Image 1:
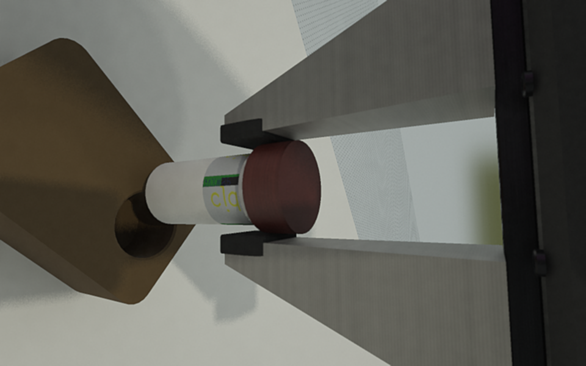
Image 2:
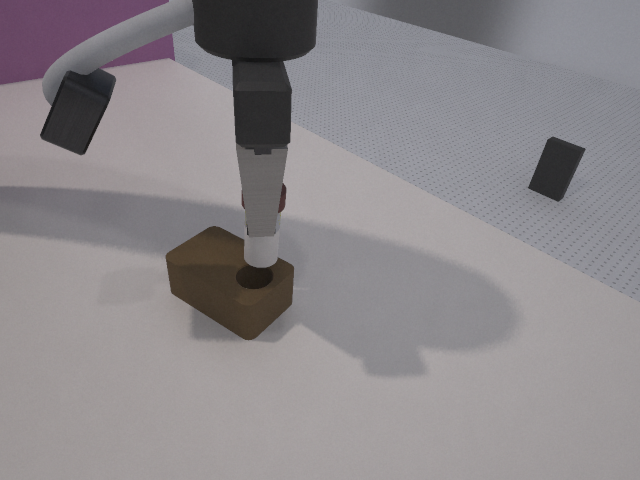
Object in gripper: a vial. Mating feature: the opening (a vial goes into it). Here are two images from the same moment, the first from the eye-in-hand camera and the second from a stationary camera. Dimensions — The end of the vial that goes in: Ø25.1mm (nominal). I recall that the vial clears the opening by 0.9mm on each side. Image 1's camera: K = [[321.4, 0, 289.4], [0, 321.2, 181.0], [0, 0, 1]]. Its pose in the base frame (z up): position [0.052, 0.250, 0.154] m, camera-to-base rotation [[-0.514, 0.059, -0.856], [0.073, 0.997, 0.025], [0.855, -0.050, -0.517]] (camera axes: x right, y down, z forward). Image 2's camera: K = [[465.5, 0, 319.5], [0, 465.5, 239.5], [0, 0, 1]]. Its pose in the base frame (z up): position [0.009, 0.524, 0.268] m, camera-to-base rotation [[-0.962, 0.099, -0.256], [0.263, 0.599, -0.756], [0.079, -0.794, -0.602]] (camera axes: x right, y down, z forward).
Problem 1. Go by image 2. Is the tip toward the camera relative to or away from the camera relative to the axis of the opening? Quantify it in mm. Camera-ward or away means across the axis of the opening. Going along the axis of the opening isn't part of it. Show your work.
Image 2: tip at (260, 257), opening at (254, 275)
Image 1: tip at (170, 193), opening at (148, 224)
Let g be the gap along the axis, d the offset away from image 2's camera, and s the offset to the right in image 2
s ≈ 5.0 mm
In image 2 it looks 13.4 mm out along the axis: 0.75 g + 0.67 d - 0.01 s = 13.4
In image 1 it looks -13.1 mm across the axis (down is positive): -1.0 d - 0.04 s = -13.1
Solving: g = 6.4 mm, d = 12.9 mm
Answer: away, 12.9 mm
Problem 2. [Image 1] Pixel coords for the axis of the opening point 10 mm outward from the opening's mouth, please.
(164, 224)
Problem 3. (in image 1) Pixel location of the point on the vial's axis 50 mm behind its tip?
(272, 188)
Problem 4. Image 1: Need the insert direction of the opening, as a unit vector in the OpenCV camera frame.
[-0.85, 0.05, 0.52]
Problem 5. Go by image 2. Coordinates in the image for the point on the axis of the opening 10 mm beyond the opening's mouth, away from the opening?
(254, 265)
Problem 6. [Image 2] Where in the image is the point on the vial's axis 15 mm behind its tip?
(261, 242)
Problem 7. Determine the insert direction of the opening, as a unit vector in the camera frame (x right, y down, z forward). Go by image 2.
[-0.08, 0.79, 0.60]
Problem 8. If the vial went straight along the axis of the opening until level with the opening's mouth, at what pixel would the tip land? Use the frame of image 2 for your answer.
(260, 264)
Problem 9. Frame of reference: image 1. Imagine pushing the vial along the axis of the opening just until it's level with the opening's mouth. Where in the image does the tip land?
(160, 193)
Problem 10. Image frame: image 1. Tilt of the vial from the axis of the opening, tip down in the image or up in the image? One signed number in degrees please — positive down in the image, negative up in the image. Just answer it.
0
